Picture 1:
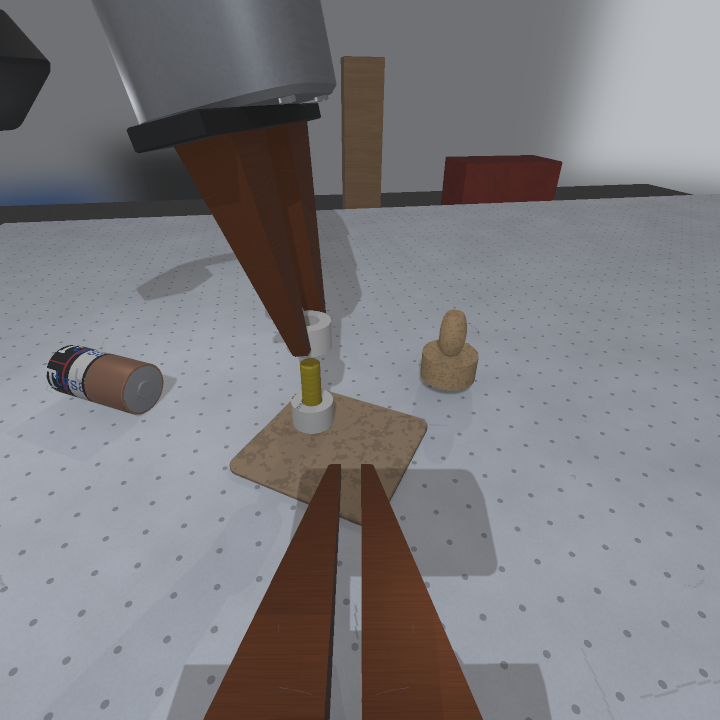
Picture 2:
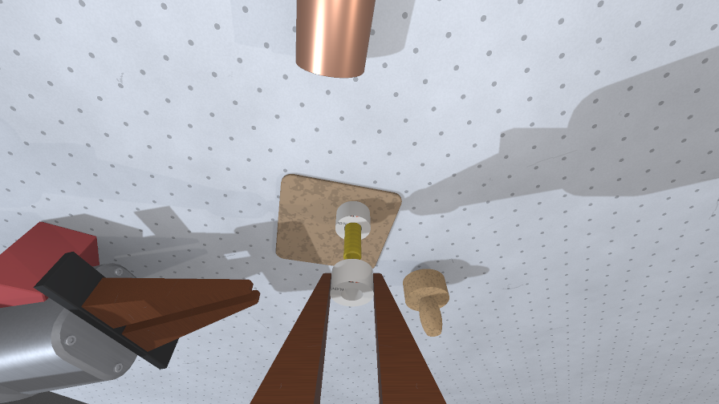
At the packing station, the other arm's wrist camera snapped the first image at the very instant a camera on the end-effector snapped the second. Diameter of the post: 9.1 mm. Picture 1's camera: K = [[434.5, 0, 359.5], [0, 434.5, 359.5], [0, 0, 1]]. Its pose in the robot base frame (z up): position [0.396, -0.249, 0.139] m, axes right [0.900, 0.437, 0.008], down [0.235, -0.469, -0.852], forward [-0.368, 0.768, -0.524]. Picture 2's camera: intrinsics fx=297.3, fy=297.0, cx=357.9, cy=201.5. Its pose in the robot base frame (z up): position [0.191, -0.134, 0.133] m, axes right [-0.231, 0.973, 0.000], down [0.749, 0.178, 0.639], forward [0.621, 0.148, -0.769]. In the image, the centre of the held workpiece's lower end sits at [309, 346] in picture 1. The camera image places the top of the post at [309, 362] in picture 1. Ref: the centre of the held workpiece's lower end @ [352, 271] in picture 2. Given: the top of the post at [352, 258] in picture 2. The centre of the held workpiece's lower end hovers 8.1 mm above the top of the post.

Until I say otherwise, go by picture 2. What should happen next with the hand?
It's lined up and straight, so guide it straight on.
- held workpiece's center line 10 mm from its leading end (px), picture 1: [308, 326]
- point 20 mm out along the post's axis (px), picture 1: [307, 322]
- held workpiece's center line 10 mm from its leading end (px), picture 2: [352, 289]
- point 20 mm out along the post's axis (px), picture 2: [351, 292]
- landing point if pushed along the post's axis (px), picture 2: [352, 258]
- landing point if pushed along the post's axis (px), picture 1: [310, 362]
